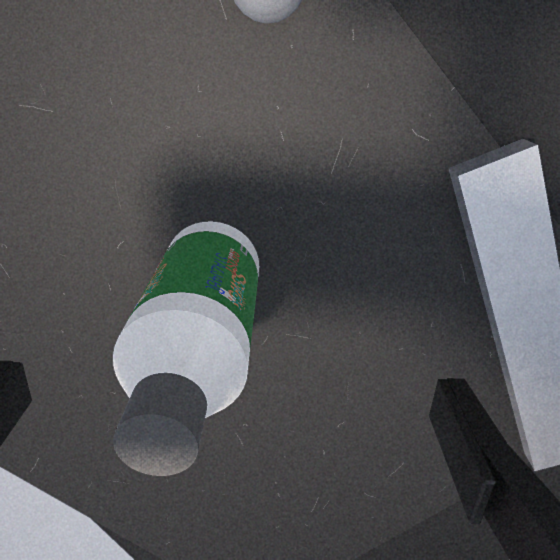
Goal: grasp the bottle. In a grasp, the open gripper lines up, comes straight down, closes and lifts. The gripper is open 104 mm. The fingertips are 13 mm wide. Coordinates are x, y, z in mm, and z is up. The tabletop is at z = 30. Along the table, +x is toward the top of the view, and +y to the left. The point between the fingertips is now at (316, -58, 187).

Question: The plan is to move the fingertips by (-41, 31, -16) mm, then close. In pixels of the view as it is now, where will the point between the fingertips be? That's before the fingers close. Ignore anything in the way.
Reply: (148, 455)

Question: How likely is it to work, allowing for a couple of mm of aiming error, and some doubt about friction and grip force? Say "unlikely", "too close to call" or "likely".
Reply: unlikely

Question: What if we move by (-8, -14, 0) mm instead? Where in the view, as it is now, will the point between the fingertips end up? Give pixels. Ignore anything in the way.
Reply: (287, 414)

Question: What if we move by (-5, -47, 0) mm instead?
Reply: (411, 406)

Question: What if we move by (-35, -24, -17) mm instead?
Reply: (317, 439)

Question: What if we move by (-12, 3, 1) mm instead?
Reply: (223, 424)

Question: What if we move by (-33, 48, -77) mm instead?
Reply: (143, 330)

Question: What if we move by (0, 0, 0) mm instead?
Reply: (230, 389)

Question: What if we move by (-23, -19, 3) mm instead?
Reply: (304, 461)

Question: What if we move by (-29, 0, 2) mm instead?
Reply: (235, 476)
